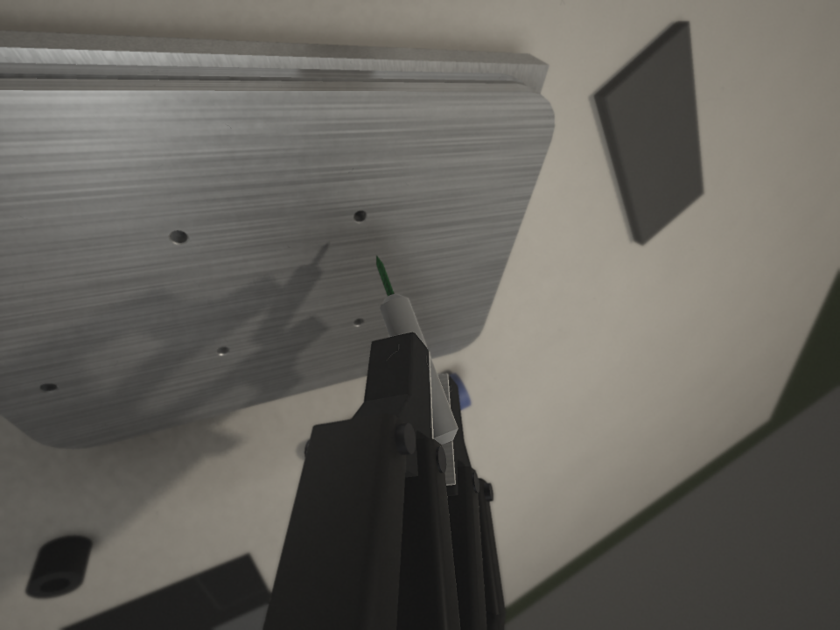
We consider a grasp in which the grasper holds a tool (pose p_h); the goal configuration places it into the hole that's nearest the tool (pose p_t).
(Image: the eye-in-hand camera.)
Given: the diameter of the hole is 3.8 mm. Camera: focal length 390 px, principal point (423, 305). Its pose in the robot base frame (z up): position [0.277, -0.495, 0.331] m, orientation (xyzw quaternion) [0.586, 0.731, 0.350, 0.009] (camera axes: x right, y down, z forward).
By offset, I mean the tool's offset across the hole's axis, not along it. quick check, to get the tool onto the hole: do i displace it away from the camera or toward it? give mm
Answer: toward the camera, 0.7 mm
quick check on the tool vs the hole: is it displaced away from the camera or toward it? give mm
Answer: away from the camera, 0.7 mm
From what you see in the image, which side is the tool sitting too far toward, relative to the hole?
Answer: The left
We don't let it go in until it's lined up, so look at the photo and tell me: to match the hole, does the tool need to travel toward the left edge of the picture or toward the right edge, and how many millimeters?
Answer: Toward the right edge, 0.8 mm
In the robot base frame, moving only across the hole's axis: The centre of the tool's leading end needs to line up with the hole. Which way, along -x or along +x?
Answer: -x
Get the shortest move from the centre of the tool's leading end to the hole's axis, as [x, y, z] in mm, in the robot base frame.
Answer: [-1.0, 0.1, 0.2]
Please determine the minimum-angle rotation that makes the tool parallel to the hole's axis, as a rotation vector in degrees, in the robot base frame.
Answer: [9, -19, -1]
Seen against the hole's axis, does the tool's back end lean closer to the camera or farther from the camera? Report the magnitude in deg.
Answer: 20 deg farther
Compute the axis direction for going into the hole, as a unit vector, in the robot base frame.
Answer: [-0.21, -0.07, -0.97]
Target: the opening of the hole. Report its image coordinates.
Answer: (360, 217)
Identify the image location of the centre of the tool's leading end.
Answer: (376, 255)
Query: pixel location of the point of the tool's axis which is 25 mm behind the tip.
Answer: (408, 341)
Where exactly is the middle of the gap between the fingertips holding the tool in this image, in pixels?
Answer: (419, 366)
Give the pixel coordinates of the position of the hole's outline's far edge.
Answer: (362, 221)
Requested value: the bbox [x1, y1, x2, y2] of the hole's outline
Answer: [354, 211, 366, 222]
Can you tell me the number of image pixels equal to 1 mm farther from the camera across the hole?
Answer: 2.8
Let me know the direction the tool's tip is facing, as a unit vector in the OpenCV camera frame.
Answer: [-0.35, -0.89, 0.30]
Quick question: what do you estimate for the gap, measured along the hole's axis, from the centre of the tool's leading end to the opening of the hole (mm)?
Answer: 17.0
